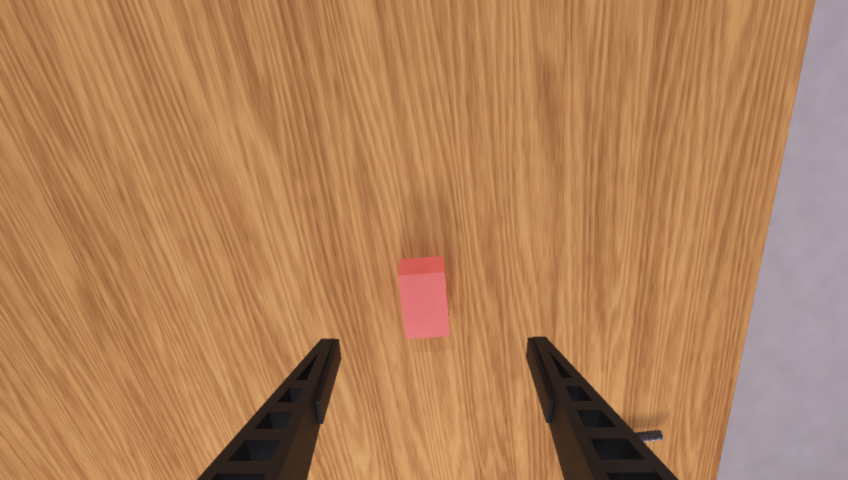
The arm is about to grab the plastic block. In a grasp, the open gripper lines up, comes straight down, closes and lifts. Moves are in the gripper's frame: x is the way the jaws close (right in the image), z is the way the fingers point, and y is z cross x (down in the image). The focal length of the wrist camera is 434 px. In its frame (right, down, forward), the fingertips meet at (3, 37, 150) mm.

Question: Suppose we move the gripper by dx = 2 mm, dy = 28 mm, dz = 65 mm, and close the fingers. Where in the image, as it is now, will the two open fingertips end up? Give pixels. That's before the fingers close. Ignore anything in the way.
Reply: (373, 310) and (500, 309)

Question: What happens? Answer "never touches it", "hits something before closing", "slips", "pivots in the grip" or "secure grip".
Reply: secure grip

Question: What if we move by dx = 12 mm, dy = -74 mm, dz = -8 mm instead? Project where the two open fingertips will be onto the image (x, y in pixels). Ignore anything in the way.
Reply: (350, 134) and (601, 130)

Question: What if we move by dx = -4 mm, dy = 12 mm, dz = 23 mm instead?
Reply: (343, 335) and (501, 334)
